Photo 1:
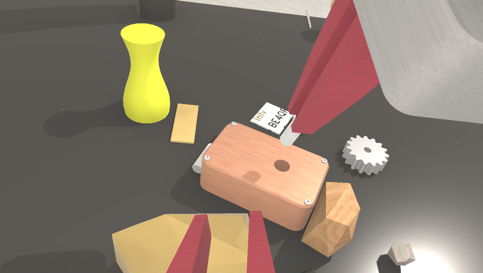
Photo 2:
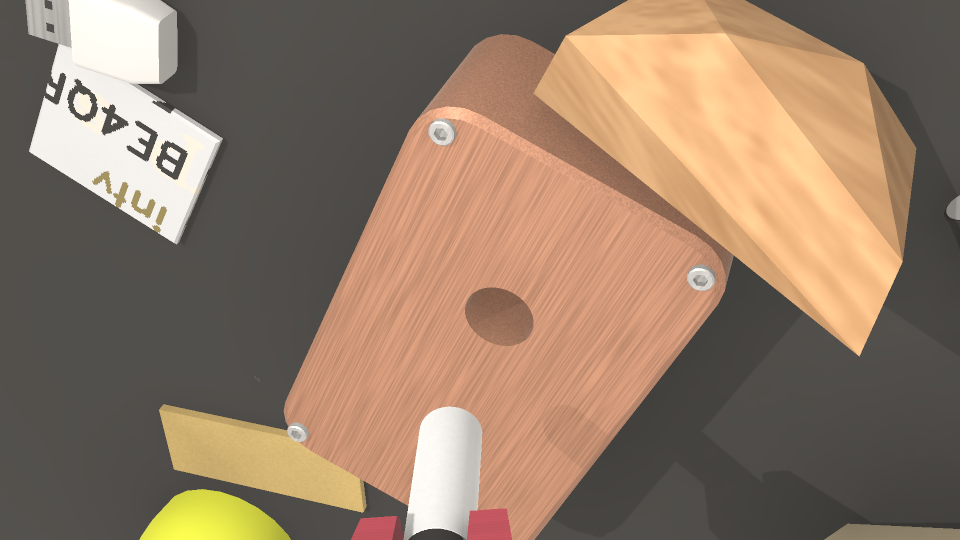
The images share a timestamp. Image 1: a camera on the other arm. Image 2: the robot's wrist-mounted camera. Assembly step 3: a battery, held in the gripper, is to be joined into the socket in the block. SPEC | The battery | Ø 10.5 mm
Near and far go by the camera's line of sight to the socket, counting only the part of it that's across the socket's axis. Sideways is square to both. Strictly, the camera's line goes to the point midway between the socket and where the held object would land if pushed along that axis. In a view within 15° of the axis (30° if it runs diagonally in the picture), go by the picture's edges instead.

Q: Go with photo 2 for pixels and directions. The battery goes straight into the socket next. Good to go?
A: No. Tilt the battery's rear end 12 deg to the left and 14 deg away from the viewer, pivoting on its tip. Move the battery 1.5 mm to the left and 2.7 mm toward the viewer. Then guide it straight in.
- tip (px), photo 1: (286, 140)
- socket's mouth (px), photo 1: (282, 165)
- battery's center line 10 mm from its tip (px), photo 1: (291, 134)
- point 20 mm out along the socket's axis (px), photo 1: (287, 148)
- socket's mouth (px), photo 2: (499, 317)
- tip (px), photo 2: (451, 431)
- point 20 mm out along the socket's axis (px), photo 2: (464, 384)
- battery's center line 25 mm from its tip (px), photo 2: (440, 529)
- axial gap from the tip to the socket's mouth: 28.6 mm
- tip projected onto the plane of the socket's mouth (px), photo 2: (501, 330)
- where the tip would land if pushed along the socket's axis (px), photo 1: (278, 165)

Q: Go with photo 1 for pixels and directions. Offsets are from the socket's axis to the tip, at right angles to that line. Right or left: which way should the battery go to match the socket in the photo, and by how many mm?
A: Right, 2.8 mm

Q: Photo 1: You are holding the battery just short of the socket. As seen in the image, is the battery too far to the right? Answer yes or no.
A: No
